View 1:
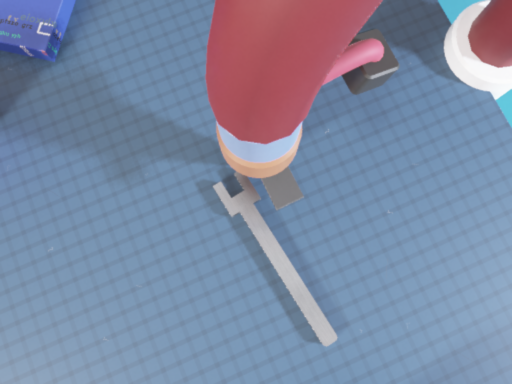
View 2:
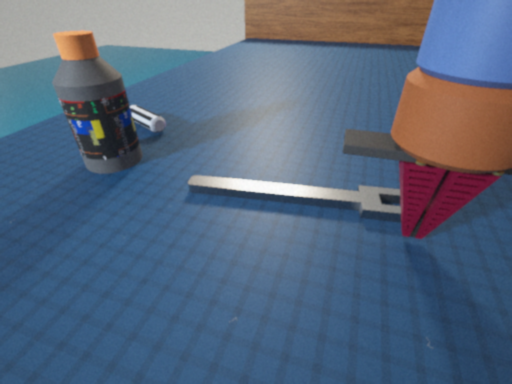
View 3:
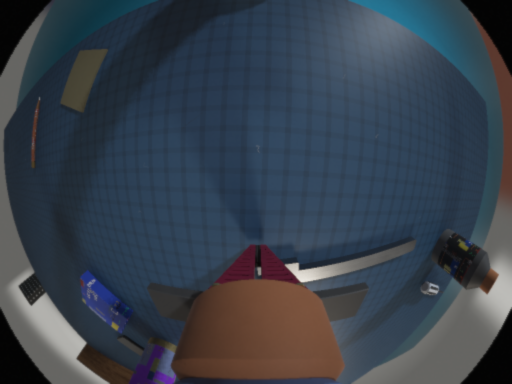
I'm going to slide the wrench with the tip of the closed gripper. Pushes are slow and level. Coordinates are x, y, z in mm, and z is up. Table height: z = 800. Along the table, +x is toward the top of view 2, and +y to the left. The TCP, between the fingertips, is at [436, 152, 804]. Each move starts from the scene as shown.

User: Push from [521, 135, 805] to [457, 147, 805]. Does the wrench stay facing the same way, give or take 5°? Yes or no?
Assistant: No

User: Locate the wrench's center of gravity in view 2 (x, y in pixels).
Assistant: [301, 194]

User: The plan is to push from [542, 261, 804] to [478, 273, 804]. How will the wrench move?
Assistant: It slides, and turns counterclockwise by about 15° (seen from above).

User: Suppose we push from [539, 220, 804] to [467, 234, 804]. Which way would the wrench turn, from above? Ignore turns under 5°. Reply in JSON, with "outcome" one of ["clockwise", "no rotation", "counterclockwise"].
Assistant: {"outcome": "counterclockwise"}

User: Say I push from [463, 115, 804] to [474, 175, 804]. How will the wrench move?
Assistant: It slides along with almost no turn.

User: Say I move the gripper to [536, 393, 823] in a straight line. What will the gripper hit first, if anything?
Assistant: The bottle

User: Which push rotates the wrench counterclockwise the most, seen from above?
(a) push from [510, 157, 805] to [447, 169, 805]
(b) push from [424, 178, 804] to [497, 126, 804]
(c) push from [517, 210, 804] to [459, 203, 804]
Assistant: (b)

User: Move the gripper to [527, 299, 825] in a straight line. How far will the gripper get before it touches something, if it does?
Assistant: All the way

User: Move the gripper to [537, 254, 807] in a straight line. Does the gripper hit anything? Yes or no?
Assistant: Yes
